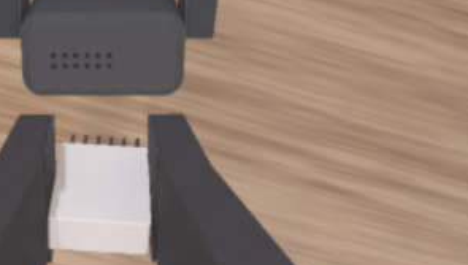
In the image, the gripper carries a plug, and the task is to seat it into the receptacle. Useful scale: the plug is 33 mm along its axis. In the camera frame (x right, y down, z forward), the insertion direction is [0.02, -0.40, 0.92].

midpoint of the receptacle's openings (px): (81, 61)
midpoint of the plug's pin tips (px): (104, 143)
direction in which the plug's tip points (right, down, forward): [0.04, -0.45, 0.89]
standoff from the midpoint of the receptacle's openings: 27.4 mm
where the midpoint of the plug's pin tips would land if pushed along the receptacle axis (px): (106, 95)
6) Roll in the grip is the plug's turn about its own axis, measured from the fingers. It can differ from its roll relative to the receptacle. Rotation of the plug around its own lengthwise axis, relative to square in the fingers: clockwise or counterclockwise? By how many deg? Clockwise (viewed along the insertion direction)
clockwise, 3 degrees
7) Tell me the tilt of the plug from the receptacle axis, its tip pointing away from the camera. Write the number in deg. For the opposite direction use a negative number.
-3
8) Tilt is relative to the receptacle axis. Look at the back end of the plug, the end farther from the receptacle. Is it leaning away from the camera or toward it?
Away
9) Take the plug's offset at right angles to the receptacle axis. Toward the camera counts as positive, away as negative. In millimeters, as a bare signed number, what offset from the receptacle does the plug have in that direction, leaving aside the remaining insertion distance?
-7.9
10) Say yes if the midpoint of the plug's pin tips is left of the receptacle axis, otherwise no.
no
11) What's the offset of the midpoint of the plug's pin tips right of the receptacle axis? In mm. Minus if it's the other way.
+6.2
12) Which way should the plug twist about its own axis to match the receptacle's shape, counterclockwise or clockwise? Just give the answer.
counterclockwise
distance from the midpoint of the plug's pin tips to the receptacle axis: 10.0 mm
